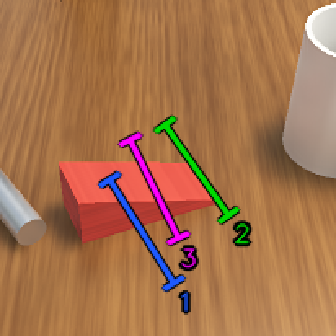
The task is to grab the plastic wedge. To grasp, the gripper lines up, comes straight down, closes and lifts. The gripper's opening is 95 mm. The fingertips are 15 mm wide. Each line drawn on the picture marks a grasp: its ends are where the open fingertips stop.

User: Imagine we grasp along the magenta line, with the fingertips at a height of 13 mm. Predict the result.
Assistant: It's held firmly, and lifts cleanly.
